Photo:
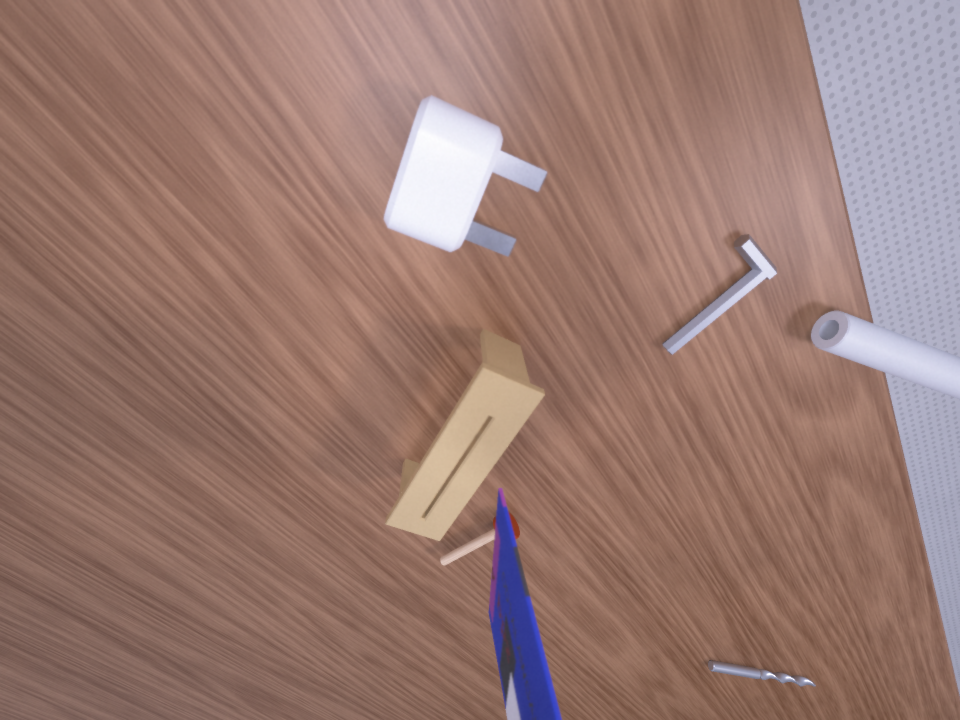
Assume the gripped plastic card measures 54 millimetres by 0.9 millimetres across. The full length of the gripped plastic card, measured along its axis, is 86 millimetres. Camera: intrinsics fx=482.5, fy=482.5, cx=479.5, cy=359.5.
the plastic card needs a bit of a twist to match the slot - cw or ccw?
cw
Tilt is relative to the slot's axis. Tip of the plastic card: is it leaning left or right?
Left.
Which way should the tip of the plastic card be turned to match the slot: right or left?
Right
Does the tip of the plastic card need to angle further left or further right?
Further right
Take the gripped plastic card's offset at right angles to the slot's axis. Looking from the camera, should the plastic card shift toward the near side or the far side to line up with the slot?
Far side
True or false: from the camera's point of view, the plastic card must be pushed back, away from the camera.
True
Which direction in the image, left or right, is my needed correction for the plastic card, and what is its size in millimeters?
Left, 11.2 mm
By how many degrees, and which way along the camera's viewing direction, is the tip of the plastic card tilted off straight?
2° toward the camera
